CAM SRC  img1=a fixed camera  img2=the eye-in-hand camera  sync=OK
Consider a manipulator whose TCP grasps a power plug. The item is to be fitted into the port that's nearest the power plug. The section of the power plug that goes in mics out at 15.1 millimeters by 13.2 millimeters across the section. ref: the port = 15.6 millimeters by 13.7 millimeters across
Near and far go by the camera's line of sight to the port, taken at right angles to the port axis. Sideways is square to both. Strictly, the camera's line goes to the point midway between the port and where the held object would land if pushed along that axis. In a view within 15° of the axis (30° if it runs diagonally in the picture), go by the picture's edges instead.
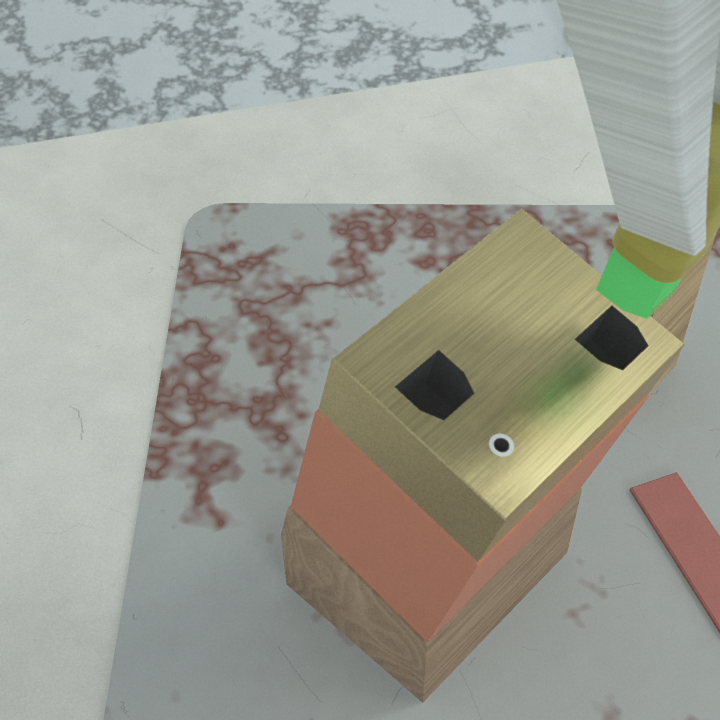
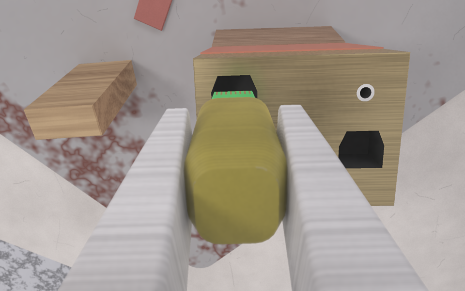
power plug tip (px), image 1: x=637, y=289
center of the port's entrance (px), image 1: x=614, y=339
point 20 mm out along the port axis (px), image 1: x=643, y=294
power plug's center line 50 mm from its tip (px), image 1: x=709, y=139
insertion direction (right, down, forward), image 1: [-0.16, 0.51, 0.85]
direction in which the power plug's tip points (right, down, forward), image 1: [-0.08, 0.53, 0.84]
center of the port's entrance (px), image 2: x=234, y=95
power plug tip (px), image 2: x=233, y=113
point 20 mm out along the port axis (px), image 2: x=232, y=107
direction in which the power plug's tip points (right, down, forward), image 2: [0.00, -0.36, 0.93]
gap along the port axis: 20.3 mm
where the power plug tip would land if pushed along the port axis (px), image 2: x=235, y=101
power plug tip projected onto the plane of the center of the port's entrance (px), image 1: x=608, y=336

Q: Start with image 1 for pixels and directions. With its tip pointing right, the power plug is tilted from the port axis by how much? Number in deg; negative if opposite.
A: +4

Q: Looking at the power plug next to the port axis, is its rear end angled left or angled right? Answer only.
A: left

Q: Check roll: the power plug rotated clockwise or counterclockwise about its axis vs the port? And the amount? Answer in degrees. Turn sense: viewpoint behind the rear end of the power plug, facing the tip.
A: 0°

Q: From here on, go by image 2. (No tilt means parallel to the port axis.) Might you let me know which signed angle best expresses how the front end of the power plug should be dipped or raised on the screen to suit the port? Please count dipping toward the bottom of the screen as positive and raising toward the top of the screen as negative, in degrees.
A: +4°

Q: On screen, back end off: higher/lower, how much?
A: Lower, 4°
